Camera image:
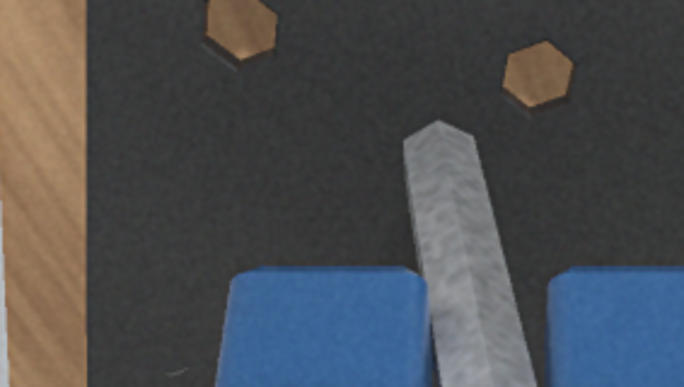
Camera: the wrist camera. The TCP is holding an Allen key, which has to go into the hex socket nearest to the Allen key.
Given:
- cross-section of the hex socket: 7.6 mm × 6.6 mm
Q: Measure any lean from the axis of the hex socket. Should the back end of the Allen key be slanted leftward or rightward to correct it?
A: It should be slanted leftward.
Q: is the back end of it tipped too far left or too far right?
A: right
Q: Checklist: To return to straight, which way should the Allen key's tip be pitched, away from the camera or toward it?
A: The tip should be pitched 7° away from the camera.
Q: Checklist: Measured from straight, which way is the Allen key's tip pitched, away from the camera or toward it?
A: The tip is pitched 7° toward the camera.
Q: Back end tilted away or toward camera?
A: away
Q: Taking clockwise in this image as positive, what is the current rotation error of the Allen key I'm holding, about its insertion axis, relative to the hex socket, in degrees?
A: -11°
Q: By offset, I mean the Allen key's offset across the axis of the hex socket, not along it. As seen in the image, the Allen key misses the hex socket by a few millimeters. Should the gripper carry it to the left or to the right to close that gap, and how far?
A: To the right, 10 mm
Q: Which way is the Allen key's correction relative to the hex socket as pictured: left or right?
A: Right
